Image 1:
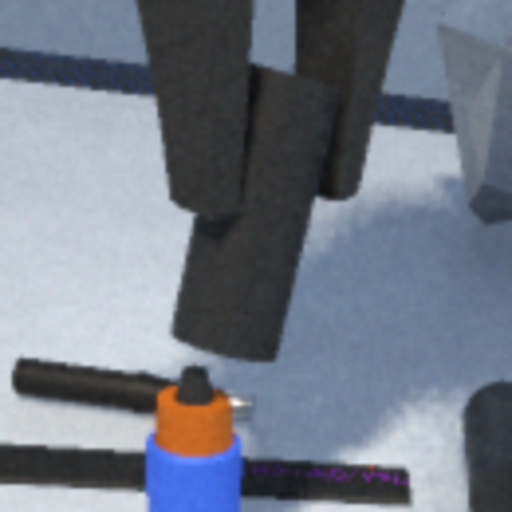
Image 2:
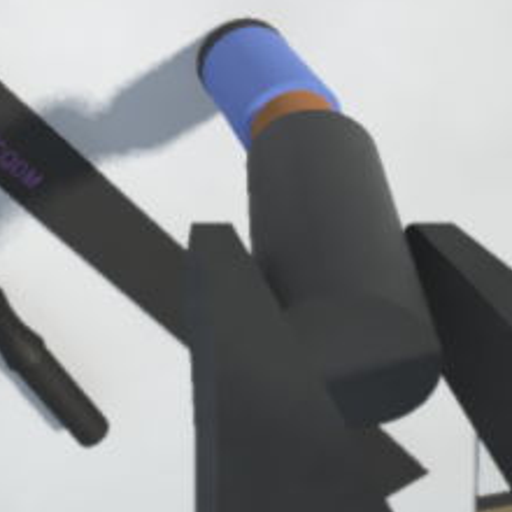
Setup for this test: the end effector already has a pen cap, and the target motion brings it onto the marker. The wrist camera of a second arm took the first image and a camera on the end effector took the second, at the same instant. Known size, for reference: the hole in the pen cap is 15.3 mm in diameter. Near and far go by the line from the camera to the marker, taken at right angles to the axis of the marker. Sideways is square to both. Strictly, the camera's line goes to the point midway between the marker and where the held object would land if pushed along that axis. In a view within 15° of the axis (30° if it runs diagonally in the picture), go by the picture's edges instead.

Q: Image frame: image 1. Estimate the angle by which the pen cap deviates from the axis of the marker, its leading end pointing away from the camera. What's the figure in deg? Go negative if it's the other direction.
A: -10.4

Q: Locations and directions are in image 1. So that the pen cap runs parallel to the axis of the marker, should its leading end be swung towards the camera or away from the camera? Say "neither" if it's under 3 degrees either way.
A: Away

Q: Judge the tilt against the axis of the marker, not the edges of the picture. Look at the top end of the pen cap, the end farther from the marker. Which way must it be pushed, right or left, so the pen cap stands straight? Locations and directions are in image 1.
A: Left

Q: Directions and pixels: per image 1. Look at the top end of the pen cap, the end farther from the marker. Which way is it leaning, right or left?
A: Right
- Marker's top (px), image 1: x=194, y=369
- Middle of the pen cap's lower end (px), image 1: x=223, y=346
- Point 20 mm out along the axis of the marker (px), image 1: x=195, y=254
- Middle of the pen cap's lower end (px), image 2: x=311, y=163
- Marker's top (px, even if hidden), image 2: x=321, y=166
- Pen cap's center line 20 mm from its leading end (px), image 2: x=324, y=237
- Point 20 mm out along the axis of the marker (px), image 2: x=377, y=240
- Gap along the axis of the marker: 4.3 mm
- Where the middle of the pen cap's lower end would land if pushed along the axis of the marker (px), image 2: x=300, y=150
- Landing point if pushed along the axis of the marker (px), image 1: x=222, y=370

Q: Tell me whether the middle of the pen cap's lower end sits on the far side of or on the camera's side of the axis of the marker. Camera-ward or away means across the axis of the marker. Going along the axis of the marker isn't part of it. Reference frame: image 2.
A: Camera's side

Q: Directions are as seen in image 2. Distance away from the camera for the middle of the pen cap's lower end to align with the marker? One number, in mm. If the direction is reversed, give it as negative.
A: +4.7
